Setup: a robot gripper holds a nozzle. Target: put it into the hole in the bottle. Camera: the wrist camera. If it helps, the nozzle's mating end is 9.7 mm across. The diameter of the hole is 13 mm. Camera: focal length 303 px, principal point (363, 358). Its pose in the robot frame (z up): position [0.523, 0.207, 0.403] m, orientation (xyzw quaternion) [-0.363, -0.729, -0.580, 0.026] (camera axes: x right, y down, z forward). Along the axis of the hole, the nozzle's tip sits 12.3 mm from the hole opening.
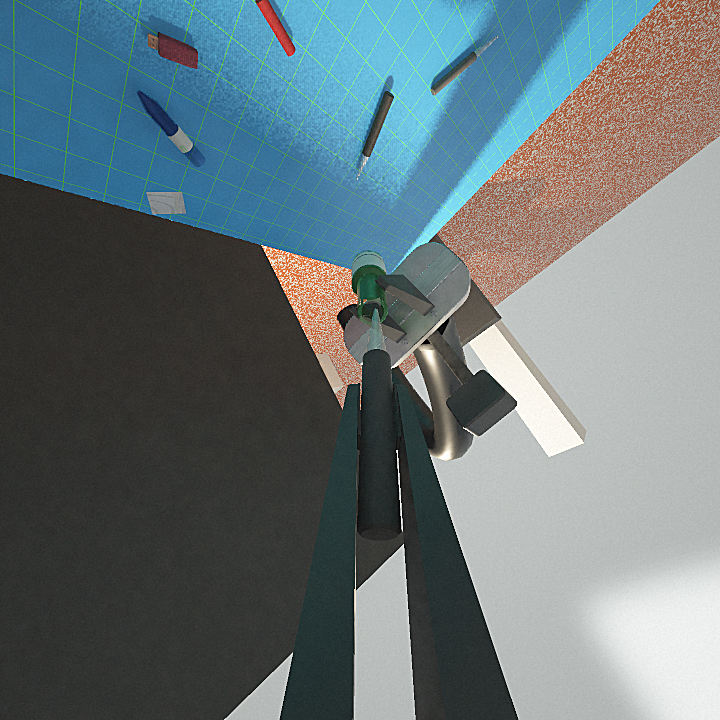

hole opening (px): (372, 311)
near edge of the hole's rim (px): (371, 301)
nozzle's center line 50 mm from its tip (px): (376, 383)
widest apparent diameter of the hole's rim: 23 px
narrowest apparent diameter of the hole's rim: 21 px
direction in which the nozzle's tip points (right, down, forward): [0.02, -0.69, 0.72]
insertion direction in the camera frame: [-0.02, -0.58, 0.81]
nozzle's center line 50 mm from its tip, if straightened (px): (382, 369)

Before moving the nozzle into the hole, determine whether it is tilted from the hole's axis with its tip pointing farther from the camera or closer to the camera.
closer

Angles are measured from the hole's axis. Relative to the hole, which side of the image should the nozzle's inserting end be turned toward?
Left

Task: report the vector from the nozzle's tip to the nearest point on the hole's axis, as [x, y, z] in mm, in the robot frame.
[5.6, 3.6, 3.1]

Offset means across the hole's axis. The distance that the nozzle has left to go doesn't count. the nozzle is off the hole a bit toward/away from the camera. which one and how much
toward, 7 mm

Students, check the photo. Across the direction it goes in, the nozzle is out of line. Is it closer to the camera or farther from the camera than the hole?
Closer

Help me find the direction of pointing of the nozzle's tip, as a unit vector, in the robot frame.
[-0.13, 0.59, -0.80]

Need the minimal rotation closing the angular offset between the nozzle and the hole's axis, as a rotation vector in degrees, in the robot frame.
[4, -6, -5]

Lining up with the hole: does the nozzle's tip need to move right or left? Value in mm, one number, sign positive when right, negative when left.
-2

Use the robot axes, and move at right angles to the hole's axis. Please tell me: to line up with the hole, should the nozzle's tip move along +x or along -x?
+x
